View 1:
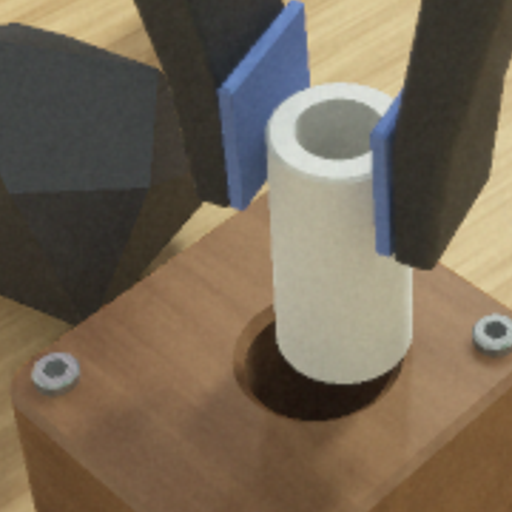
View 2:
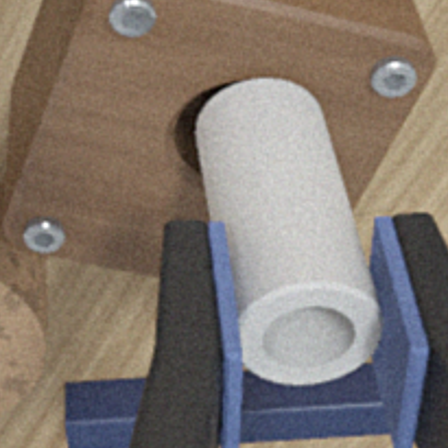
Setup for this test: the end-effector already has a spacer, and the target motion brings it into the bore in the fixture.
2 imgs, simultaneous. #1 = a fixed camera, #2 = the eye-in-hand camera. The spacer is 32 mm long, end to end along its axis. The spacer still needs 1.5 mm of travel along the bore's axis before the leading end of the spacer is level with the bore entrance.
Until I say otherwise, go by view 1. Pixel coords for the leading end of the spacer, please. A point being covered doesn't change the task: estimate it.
[344, 330]
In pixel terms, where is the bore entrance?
[318, 355]
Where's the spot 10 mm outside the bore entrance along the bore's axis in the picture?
[313, 294]
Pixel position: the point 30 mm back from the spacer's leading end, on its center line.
[339, 141]
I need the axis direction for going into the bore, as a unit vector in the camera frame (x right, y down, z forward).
[0.03, 0.81, 0.58]
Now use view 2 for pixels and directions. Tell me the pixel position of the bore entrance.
[242, 140]
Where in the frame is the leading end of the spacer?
[259, 127]
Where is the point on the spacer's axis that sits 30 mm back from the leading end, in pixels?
[305, 323]
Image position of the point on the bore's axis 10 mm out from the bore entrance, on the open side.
[252, 198]
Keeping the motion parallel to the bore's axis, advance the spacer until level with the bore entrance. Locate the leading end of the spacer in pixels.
[257, 119]
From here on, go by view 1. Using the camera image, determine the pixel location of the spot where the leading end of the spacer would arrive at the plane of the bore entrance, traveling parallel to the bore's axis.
[345, 339]
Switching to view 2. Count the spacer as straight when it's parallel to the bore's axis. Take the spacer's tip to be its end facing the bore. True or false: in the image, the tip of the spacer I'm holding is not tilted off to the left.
False
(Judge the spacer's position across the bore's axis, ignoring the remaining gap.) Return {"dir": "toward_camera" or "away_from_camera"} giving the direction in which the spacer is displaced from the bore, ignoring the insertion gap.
{"dir": "toward_camera"}
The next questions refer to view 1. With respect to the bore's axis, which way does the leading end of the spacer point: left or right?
Left
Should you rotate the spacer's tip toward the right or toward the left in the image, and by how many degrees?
Toward the right, 2°
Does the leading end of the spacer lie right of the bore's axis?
Yes
